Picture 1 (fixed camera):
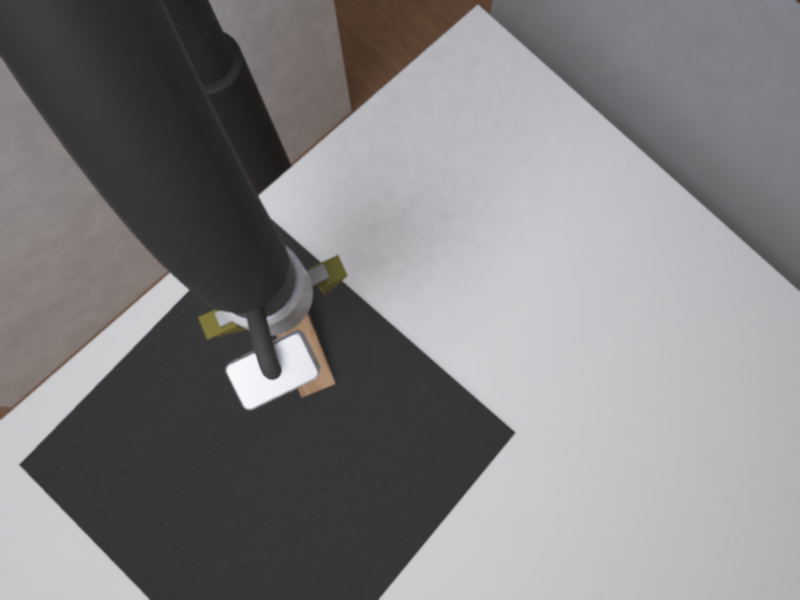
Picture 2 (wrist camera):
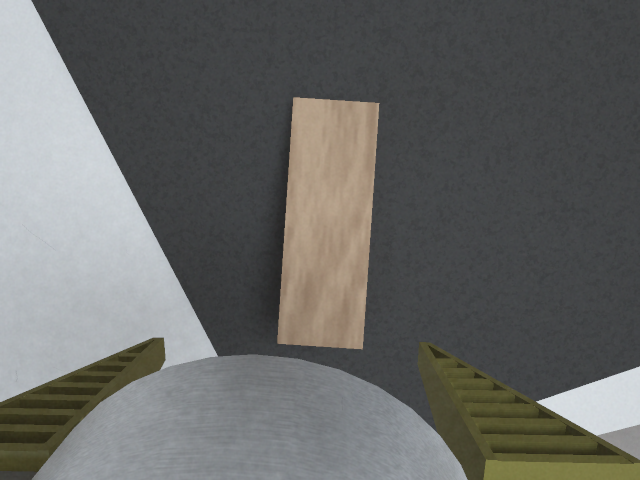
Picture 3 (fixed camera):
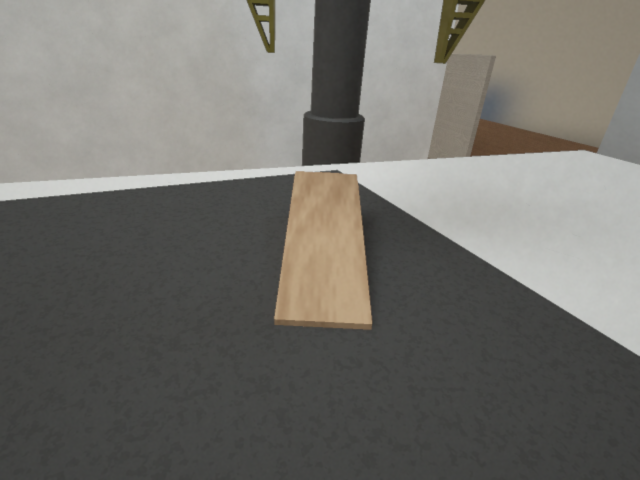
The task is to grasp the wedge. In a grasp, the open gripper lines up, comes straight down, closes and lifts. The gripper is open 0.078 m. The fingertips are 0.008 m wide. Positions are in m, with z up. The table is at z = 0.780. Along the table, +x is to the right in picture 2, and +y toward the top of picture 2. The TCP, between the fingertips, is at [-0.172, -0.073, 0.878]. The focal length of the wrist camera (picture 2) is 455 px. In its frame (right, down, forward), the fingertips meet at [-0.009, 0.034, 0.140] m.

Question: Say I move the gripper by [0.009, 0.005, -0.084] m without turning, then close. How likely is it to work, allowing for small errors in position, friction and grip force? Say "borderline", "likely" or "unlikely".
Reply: likely
